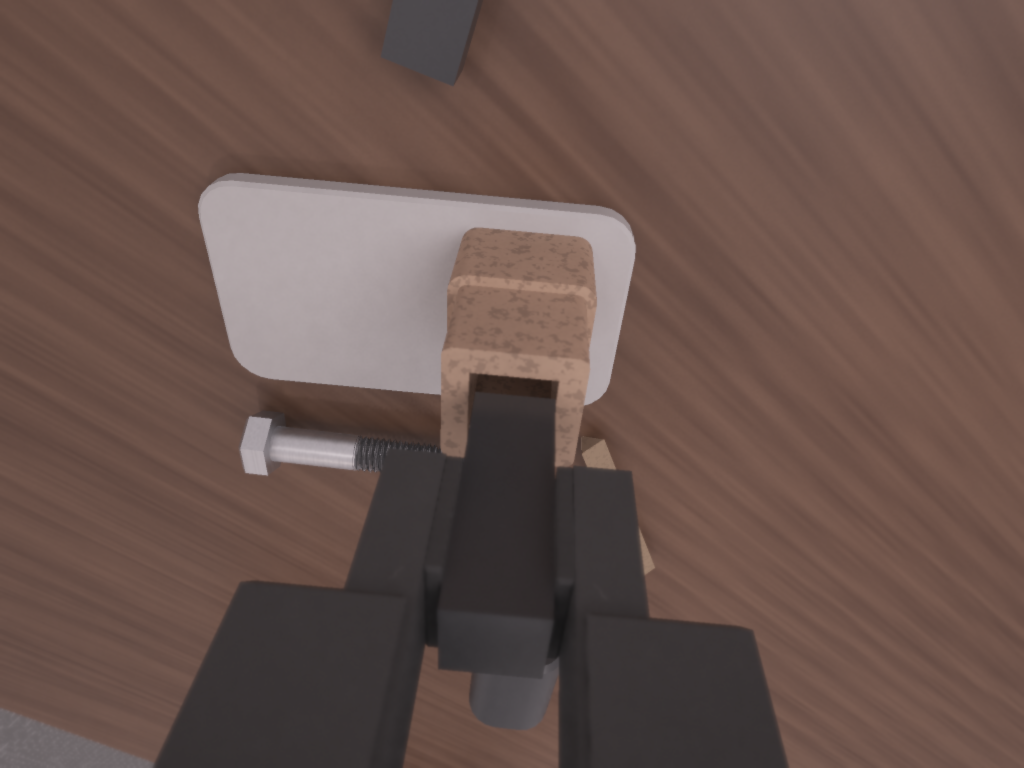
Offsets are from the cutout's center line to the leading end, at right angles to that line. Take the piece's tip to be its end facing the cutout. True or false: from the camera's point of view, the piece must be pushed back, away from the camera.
False
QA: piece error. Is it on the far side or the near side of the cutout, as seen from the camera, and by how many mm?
Far side, 1 mm
